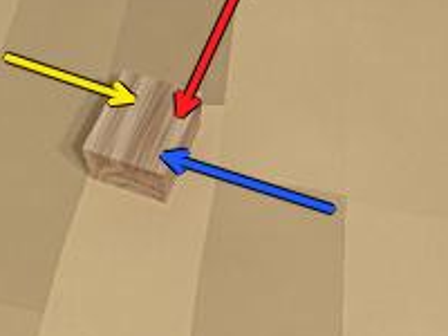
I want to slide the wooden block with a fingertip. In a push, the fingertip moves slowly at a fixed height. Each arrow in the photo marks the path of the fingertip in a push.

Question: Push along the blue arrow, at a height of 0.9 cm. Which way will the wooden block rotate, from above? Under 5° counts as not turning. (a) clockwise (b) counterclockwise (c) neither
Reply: a
